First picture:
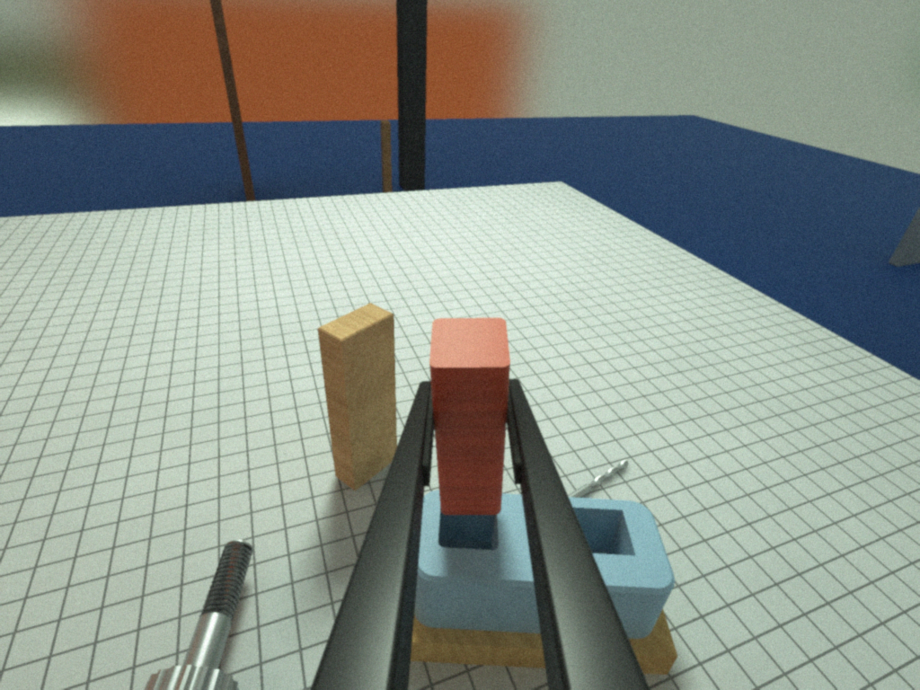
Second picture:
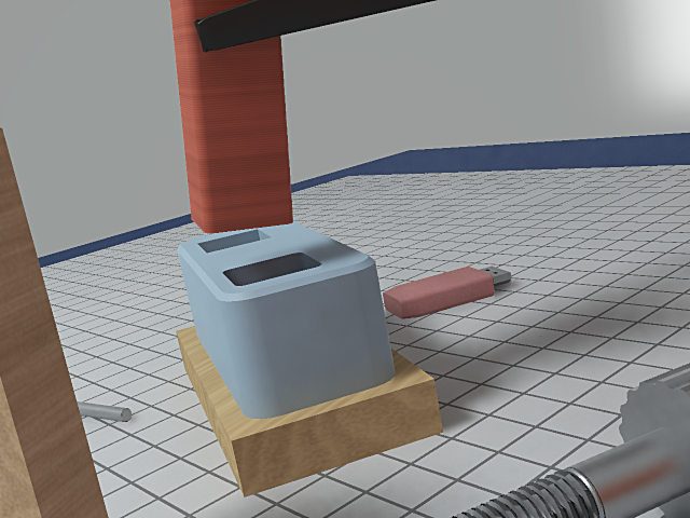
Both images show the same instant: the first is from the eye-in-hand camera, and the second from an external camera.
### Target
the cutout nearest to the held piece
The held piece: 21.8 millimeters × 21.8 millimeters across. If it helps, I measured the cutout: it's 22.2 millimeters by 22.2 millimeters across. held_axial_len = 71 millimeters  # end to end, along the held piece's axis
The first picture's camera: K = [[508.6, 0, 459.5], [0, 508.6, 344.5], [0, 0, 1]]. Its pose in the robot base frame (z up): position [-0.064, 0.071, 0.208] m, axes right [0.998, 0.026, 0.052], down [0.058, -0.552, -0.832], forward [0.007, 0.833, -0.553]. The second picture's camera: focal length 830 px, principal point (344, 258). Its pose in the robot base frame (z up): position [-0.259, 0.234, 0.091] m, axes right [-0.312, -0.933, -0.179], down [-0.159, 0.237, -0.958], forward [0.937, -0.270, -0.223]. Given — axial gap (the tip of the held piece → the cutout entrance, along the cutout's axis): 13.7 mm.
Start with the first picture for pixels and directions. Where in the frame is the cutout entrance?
(468, 522)

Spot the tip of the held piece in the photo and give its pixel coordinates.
(470, 488)

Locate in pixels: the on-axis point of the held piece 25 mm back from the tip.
(470, 445)

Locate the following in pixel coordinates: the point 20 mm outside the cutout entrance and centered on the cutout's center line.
(472, 487)

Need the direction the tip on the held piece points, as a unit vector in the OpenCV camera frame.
[0.02, 0.76, 0.64]

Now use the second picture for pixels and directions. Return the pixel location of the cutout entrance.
(270, 268)

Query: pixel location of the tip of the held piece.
(241, 220)

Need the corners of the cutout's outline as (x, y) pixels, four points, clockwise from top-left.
(220, 271), (300, 251), (324, 265), (236, 287)

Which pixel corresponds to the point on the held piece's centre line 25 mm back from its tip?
(232, 119)

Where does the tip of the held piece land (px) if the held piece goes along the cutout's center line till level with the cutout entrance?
(252, 273)

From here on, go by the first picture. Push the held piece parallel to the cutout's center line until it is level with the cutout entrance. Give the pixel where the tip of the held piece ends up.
(468, 512)

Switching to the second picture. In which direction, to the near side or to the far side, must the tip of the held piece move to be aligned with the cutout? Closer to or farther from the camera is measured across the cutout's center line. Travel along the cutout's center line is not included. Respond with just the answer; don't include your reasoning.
Far side

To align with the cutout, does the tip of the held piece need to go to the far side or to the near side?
Far side

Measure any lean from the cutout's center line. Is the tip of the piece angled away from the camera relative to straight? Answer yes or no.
yes

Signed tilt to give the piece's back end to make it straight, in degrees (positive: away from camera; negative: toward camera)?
+3°

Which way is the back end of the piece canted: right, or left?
It's canted right.

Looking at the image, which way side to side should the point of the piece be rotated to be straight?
Right
